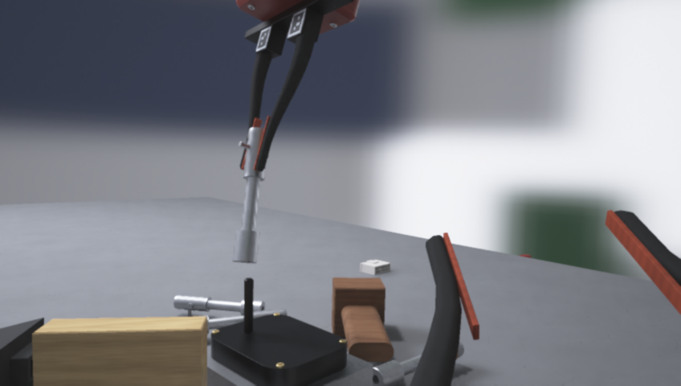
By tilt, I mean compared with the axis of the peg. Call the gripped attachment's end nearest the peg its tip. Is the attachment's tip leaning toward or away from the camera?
It's leaning toward the camera.

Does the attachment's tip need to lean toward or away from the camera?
It needs to lean away from the camera.

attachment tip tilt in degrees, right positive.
-6

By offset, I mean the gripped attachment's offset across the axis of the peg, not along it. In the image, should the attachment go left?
No
